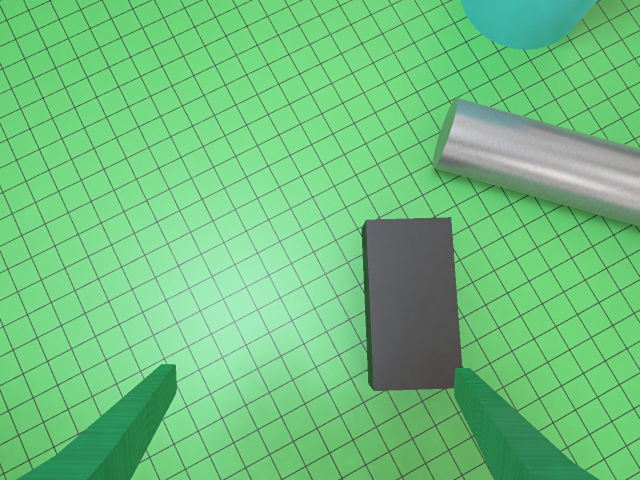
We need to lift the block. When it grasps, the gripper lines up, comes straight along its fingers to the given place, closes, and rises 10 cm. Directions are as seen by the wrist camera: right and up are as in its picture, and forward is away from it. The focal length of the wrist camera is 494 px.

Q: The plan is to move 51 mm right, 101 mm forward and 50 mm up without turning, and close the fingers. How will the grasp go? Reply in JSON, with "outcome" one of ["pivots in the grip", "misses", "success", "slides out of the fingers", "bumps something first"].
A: {"outcome": "success"}
